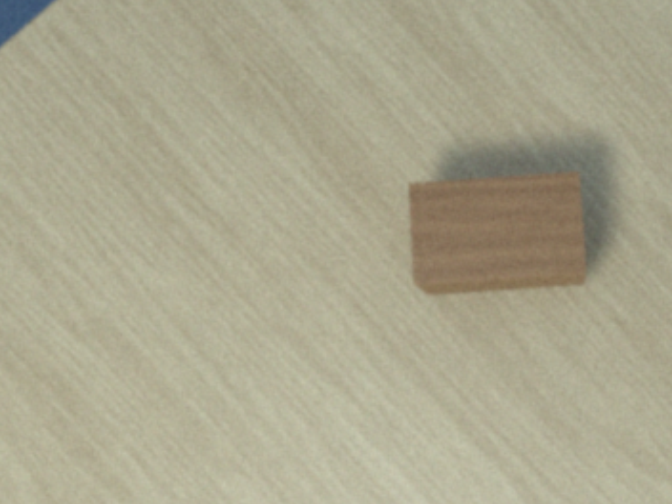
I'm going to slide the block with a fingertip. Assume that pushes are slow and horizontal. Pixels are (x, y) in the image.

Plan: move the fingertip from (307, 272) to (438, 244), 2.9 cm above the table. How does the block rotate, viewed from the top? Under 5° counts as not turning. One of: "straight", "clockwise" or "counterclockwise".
straight
